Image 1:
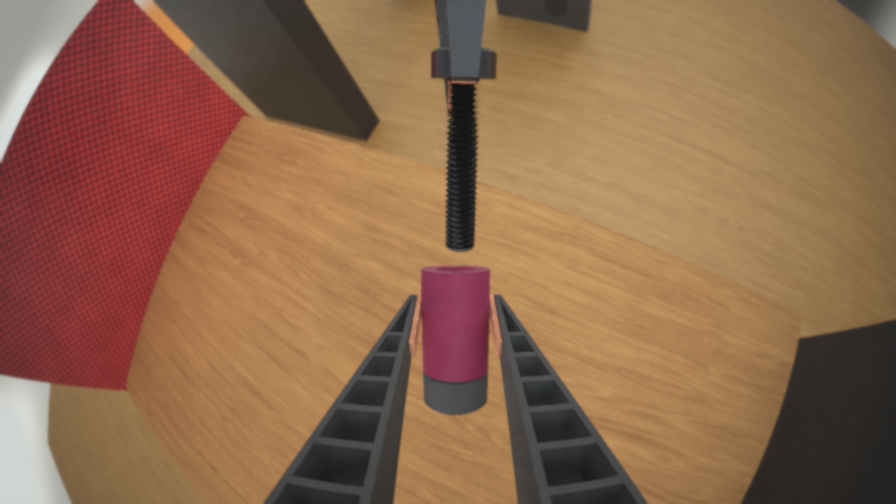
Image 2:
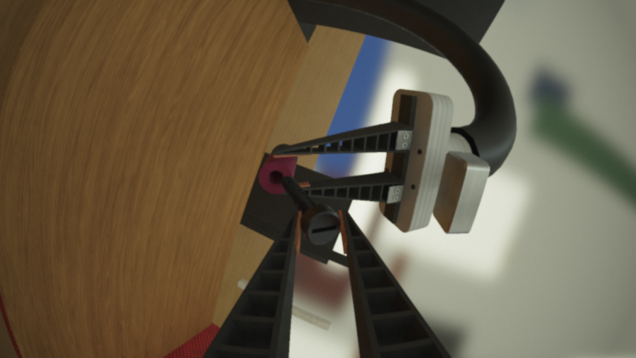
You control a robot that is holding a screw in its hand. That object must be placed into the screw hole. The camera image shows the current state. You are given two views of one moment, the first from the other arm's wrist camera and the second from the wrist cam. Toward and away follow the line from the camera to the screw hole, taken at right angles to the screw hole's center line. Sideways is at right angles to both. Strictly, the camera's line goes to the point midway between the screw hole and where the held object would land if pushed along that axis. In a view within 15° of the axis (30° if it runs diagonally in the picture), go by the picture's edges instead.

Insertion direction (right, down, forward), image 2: [-0.02, -0.37, 0.93]
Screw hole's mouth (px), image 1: [455, 268]
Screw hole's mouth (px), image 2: [275, 178]
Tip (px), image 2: [287, 182]
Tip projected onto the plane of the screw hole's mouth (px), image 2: [288, 177]
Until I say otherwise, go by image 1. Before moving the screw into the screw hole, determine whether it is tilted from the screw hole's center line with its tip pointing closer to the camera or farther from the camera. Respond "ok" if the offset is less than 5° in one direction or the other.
Farther
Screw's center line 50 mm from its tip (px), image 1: [463, 90]
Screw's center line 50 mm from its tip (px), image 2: [314, 217]
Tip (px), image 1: [459, 246]
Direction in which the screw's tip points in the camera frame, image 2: [-0.41, -0.34, 0.85]
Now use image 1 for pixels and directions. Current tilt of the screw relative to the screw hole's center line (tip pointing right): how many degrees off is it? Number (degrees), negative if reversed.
-1
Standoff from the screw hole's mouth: 9 mm
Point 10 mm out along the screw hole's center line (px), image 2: [273, 184]
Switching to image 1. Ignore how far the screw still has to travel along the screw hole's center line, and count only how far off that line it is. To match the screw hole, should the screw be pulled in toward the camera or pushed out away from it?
Pushed out
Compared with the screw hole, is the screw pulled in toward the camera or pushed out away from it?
Pulled in
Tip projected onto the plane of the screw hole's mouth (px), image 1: [459, 272]
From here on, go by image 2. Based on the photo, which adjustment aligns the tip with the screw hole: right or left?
Left
